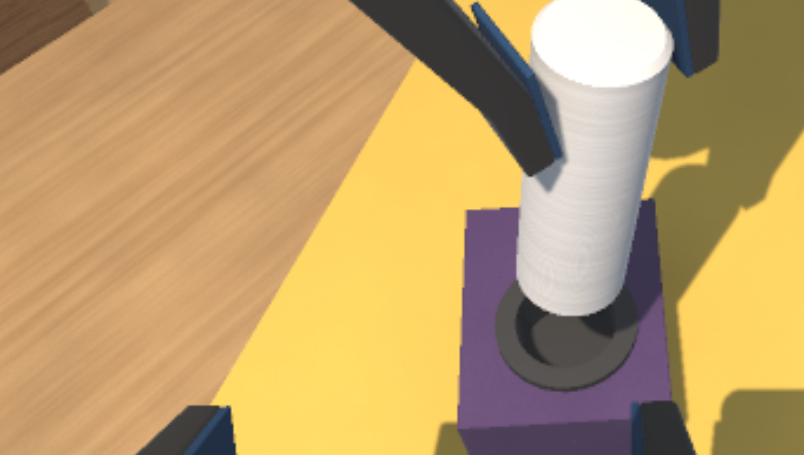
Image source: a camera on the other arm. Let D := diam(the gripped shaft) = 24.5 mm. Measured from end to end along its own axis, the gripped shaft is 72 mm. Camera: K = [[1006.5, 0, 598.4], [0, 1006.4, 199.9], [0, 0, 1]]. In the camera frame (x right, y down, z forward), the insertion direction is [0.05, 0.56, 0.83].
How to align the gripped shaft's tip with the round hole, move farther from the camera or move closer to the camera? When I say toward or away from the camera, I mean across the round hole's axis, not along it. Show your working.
Tip at (570, 273), round hole at (565, 320)
Gap along the axis ≈ 35.6 mm
Pushed straight in, it lands at (580, 343)
Its miss has a component of 24.7 px closer to the camera
Scale that way ≈ 3.49 px/mm
Offset = 24.7 / 3.49 = 7.1 mm
So: Farther
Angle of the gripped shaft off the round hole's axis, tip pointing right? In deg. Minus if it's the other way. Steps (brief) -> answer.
Tip at (570, 273)
50 mm back along its center line: (591, 121)
If it were straight, that would be at (549, 138)
The difference has a component of 44.3 px right
At about 5.36 px/mm, that's 44.3 / 5.36 = 8.3 mm
Its back end leans asin(8.3 / 50) = 10° that way, so its tip points left
So: -10
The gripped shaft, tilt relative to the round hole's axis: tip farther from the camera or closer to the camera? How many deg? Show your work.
Tip at (570, 273)
50 mm back along its center line: (591, 121)
If it were straight, that would be at (549, 138)
The difference has a component of 13.6 px farther from the camera
At about 4.22 px/mm, that's 13.6 / 4.22 = 3.2 mm
Its back end leans asin(3.2 / 50) = 4° that way, so its tip points closer to the camera
So: 4 deg closer
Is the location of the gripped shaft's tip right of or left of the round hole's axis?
Right
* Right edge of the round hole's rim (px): (615, 312)
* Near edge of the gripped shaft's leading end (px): (577, 314)
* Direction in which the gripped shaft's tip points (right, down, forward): [-0.10, 0.63, 0.77]
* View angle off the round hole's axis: 28 deg
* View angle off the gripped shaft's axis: 35 deg
